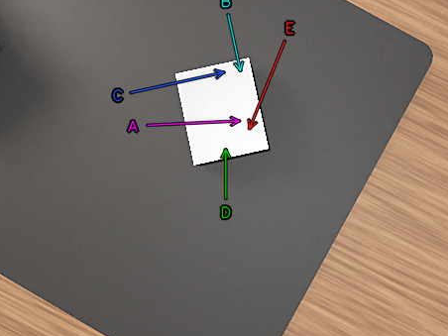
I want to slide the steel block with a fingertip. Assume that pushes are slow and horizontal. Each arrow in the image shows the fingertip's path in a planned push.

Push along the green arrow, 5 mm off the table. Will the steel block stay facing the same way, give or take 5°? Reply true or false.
true
